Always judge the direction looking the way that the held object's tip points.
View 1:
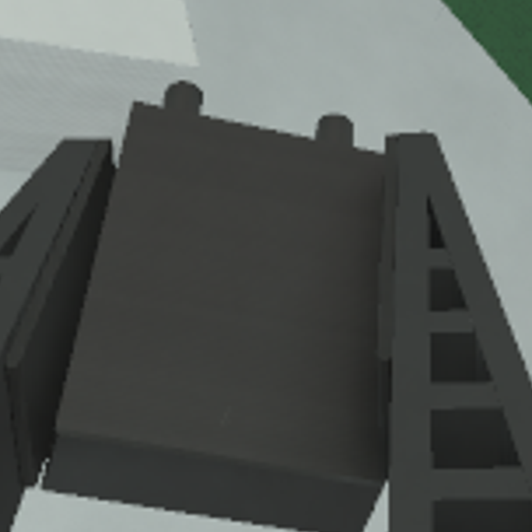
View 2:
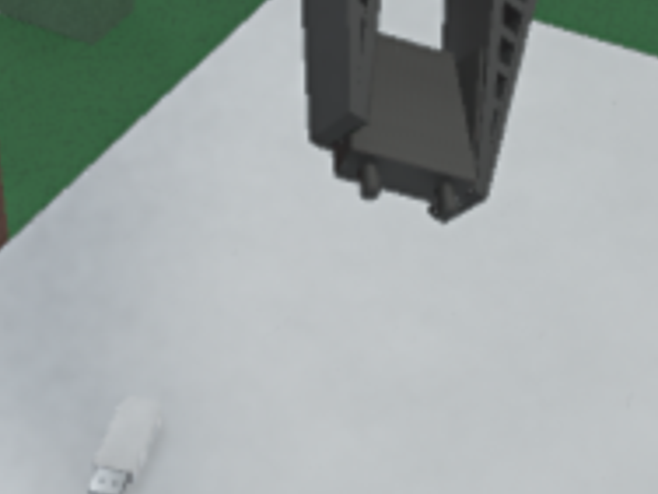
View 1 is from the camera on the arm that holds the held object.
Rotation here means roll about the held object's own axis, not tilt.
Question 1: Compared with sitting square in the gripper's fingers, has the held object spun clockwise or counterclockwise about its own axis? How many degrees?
17 degrees clockwise
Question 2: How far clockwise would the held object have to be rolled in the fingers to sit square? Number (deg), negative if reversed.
-17
